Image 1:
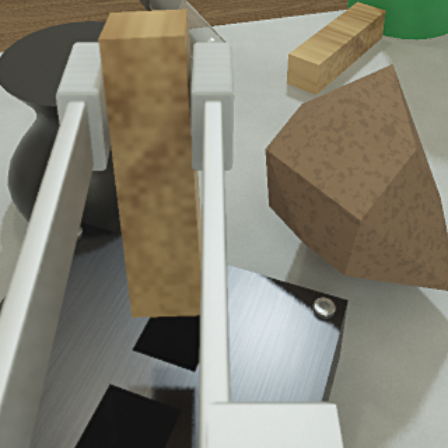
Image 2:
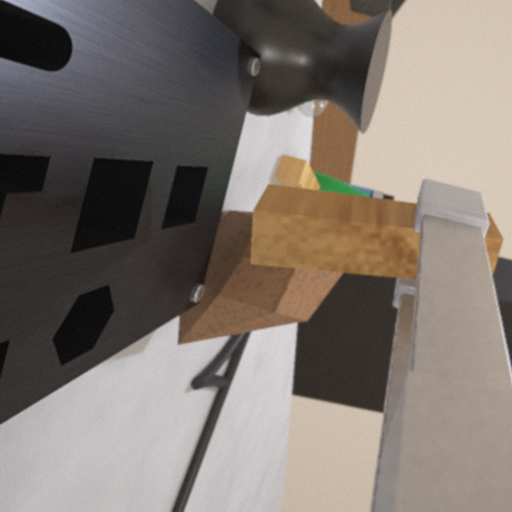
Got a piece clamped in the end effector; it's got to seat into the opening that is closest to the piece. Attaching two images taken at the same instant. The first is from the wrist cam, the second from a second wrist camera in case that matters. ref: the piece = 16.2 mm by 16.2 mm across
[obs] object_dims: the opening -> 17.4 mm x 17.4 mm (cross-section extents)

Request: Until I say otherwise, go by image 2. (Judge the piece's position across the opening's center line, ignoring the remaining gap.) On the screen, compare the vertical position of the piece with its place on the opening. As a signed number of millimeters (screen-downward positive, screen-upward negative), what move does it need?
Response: -2 mm
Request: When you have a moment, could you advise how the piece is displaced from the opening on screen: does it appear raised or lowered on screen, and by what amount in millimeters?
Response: Lowered, 2 mm
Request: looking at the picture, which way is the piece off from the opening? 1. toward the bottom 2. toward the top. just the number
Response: 1
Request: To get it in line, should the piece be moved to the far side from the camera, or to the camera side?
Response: To the far side from the camera, 5 mm.
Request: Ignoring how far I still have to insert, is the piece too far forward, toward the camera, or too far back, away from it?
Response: It's too far forward.
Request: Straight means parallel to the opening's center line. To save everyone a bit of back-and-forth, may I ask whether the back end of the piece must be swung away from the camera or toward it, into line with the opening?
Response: Toward
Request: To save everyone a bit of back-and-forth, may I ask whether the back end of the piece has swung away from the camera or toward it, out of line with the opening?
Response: Away
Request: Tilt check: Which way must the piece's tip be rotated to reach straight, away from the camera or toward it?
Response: The tip must be rotated 7° away from the camera.
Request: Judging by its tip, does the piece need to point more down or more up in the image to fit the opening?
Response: up
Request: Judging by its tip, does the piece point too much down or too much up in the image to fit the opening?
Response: down
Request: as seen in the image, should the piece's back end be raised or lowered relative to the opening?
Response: it should be lowered.
